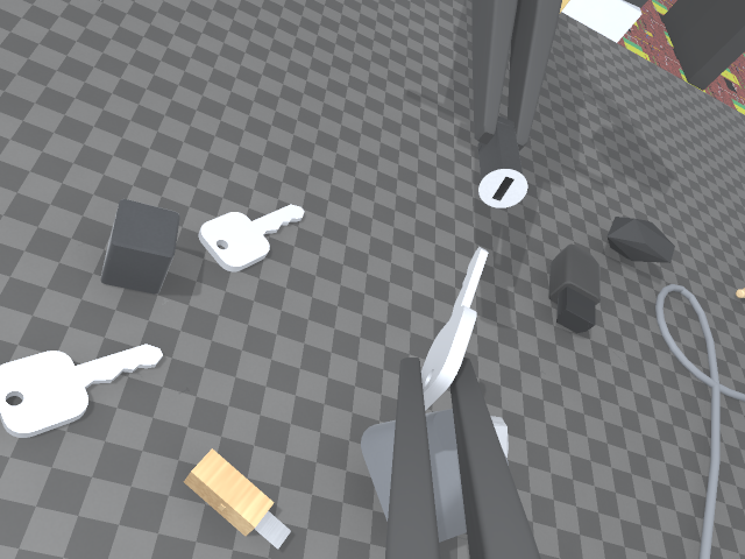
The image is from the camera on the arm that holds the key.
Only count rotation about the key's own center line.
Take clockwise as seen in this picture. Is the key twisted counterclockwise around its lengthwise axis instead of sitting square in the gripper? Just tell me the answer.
No

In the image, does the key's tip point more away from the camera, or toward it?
Away
